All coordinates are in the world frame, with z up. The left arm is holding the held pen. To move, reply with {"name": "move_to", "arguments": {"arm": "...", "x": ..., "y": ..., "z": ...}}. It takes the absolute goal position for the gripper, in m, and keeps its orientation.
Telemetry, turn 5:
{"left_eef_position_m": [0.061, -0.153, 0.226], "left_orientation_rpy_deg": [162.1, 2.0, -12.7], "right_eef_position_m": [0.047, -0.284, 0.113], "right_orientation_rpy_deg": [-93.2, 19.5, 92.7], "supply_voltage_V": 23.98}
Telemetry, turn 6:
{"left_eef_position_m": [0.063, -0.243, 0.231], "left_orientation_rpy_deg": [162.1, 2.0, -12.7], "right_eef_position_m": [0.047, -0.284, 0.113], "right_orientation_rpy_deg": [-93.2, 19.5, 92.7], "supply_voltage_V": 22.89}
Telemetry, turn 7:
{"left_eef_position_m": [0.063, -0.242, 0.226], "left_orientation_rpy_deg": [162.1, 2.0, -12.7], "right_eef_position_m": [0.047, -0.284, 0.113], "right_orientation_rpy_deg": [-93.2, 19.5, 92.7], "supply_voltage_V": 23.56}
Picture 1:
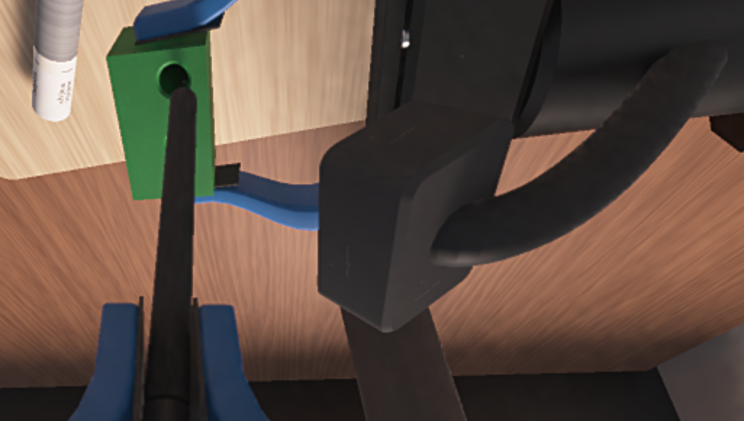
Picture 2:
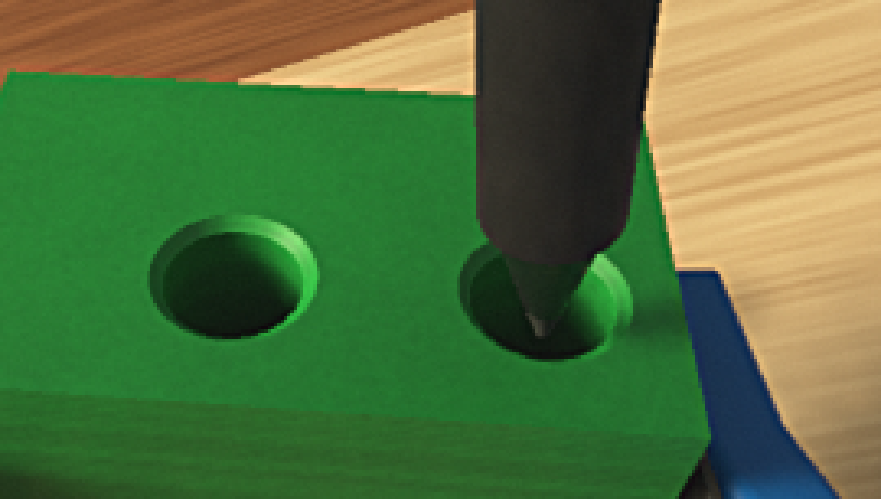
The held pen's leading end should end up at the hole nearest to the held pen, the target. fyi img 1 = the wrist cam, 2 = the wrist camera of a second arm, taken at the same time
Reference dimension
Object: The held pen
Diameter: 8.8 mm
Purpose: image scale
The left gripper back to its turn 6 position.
{"name": "move_to", "arguments": {"arm": "left", "x": 0.063, "y": -0.243, "z": 0.231}}
